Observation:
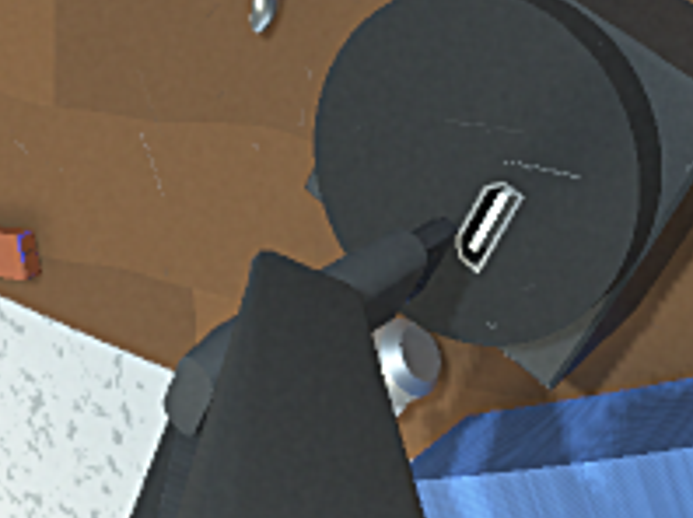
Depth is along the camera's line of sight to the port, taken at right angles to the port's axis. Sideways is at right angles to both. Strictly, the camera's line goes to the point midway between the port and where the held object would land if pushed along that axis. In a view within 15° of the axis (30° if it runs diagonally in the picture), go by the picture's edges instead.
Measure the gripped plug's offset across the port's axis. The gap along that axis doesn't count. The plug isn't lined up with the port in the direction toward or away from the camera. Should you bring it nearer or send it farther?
Nearer
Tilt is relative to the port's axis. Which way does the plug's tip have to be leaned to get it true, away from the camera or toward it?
Away
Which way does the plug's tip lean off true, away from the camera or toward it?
Toward
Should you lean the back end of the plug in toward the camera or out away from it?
toward
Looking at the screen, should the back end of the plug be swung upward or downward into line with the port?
upward
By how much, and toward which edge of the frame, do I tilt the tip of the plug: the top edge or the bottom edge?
2° toward the bottom edge
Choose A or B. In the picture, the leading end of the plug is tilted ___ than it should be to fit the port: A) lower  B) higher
B
